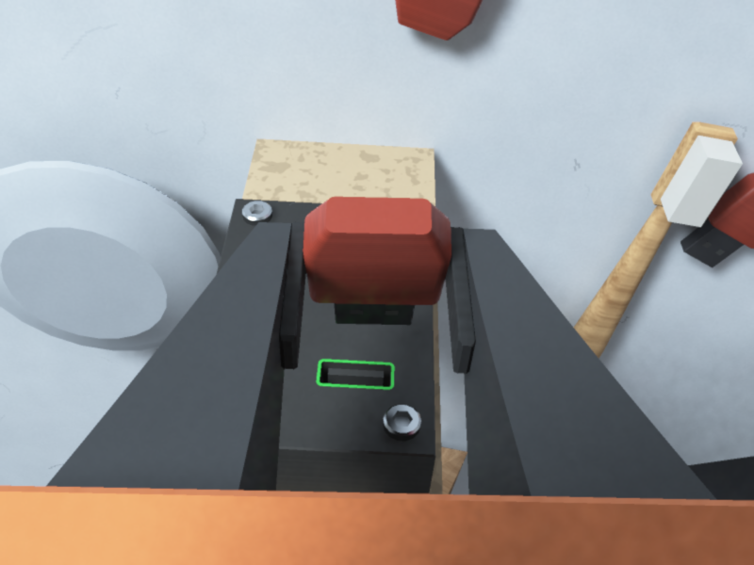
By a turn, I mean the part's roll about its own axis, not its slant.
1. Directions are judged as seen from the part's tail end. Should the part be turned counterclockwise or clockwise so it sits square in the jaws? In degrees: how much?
0°
